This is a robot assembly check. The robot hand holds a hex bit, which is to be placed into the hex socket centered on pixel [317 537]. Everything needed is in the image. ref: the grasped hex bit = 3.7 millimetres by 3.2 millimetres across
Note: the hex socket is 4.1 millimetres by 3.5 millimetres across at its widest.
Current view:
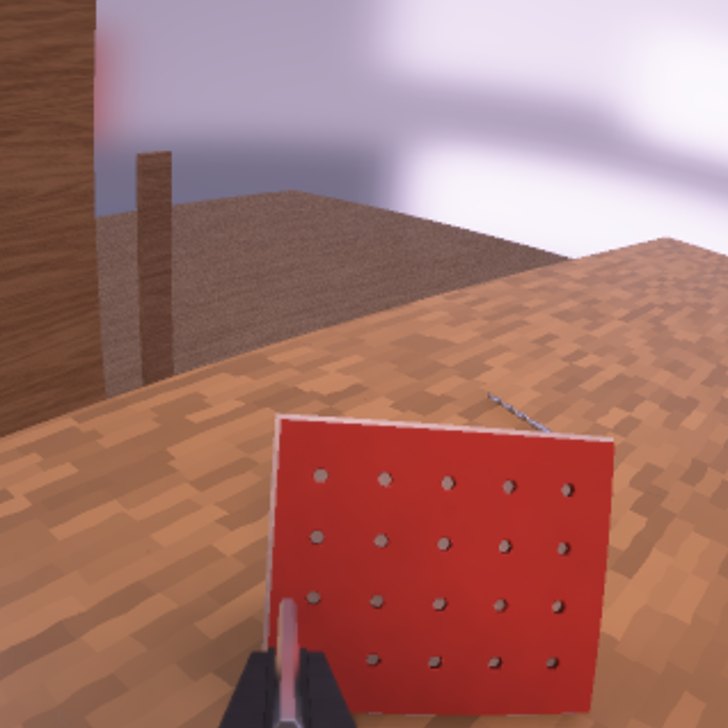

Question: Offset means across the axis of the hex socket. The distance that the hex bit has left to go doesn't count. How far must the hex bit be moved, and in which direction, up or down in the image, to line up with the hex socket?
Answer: 11.8 mm up

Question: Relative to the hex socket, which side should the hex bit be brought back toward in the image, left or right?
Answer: Right

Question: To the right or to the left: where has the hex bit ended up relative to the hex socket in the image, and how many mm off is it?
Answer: To the left, 6.7 mm

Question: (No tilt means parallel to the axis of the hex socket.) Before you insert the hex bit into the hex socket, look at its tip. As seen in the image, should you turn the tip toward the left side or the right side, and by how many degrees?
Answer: The right side, 2.0 degrees
